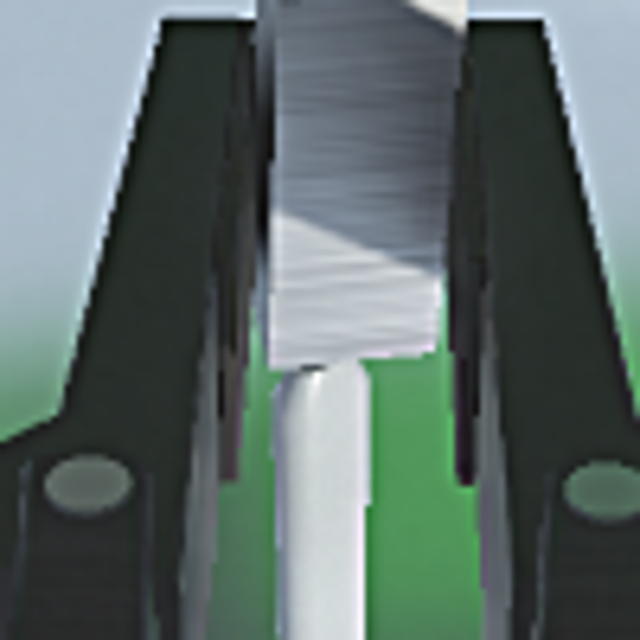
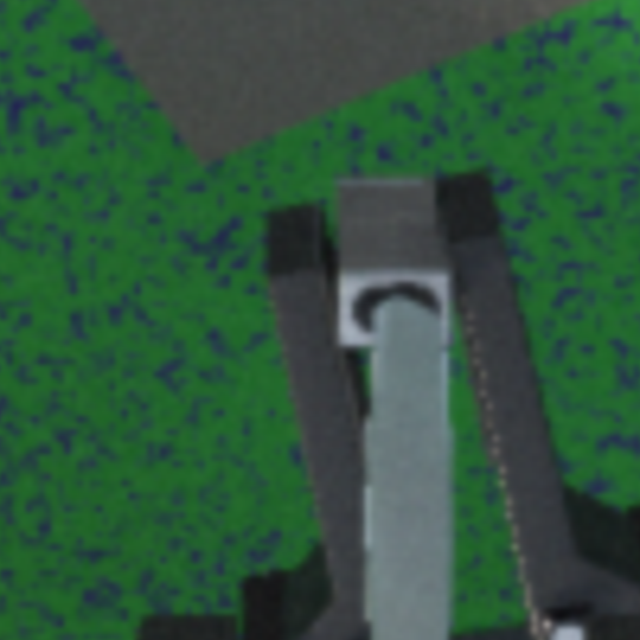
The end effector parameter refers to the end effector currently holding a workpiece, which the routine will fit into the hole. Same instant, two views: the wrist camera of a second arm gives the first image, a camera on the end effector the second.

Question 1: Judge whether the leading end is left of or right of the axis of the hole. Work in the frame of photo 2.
right
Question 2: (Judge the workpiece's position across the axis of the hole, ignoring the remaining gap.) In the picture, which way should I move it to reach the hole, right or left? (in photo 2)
left
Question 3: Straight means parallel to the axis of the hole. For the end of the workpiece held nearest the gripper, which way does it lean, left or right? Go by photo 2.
left
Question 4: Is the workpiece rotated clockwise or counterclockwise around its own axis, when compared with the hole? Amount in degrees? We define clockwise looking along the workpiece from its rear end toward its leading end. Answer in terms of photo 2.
clockwise, 25°
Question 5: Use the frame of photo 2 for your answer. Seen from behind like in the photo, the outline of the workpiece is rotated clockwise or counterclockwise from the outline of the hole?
clockwise
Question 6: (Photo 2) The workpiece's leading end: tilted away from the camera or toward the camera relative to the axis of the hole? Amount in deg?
away, 2°
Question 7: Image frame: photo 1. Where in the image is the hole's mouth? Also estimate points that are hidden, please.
[341, 323]
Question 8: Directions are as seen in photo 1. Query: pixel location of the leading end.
[319, 356]
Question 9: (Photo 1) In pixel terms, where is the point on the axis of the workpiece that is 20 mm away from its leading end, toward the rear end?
[321, 508]
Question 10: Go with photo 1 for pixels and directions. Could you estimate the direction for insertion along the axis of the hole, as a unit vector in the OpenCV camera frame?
[0.03, -0.84, -0.55]
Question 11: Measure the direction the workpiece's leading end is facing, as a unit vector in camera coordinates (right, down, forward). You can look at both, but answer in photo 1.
[-0.02, -0.81, -0.58]
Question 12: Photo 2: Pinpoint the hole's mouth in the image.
[396, 310]
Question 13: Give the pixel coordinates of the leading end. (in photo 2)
[410, 313]
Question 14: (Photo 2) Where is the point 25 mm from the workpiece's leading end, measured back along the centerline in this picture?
[410, 386]
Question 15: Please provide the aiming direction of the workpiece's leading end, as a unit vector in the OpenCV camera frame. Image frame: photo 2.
[0.02, -0.40, 0.91]
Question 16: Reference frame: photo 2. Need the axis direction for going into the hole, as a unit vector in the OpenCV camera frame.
[-0.03, -0.44, 0.90]
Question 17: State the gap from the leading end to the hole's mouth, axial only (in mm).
4.8 mm
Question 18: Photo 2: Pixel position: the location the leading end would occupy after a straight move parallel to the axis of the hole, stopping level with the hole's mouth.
[408, 299]
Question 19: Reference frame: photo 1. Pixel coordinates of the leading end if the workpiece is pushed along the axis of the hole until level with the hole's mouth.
[321, 314]
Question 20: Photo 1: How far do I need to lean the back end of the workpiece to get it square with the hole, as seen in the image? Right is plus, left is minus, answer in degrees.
-2°
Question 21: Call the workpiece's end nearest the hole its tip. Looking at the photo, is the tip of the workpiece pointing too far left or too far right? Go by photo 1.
It's pointing too far left.
